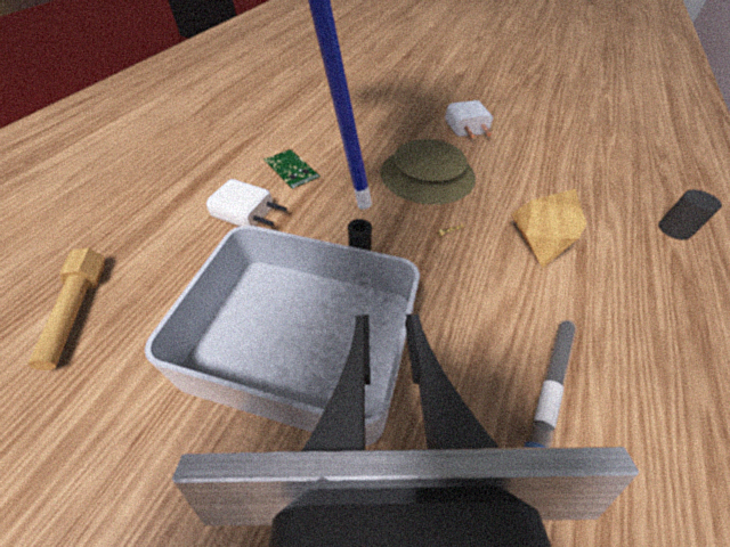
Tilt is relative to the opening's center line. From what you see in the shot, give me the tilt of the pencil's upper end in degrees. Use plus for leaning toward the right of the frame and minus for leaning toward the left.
-10°
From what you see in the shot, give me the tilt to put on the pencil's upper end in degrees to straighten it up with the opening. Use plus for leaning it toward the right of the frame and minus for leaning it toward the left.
10°
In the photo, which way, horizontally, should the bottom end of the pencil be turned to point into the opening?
Left
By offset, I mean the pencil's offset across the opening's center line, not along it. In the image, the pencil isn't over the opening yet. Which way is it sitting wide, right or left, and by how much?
Right, 3.3 mm
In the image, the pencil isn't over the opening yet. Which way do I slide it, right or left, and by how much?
Left, 3.3 mm
